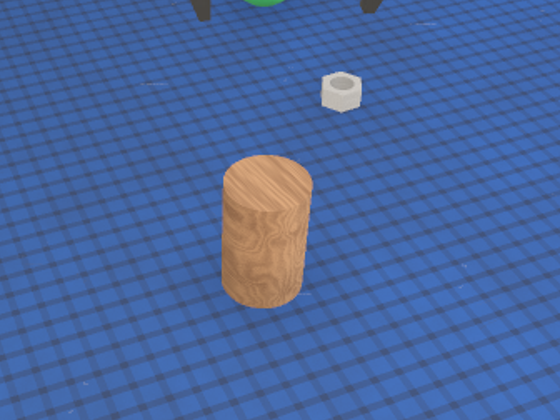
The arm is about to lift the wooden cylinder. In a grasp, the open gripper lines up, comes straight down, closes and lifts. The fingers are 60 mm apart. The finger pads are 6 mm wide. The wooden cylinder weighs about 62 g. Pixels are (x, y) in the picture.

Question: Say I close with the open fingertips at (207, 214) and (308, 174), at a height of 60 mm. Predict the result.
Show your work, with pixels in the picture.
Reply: Way in: clear.
The fingers overlap it by 8 mm from their tips.
Width at the pads: 43 mm
Once gripped, the pads press on it head-on.
Weight: about 62 g
Center of mass: (264, 233), 2 mm horizontally from the middle of where it's gripped
The pads can hold that.
Answer: It's held firmly, and lifts cleanly.
